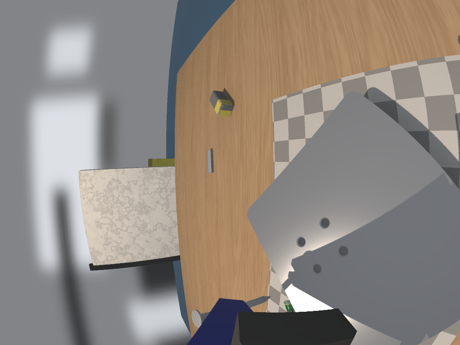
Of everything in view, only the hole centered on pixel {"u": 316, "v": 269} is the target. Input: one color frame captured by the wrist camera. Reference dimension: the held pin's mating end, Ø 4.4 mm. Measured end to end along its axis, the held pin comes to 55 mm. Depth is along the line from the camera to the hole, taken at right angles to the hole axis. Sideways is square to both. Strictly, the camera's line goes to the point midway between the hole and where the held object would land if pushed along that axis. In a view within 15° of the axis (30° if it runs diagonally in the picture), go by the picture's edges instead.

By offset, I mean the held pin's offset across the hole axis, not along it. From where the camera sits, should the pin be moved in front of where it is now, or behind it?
in front
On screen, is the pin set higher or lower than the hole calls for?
lower
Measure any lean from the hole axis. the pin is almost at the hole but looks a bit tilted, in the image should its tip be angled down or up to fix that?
its tip should be angled up.
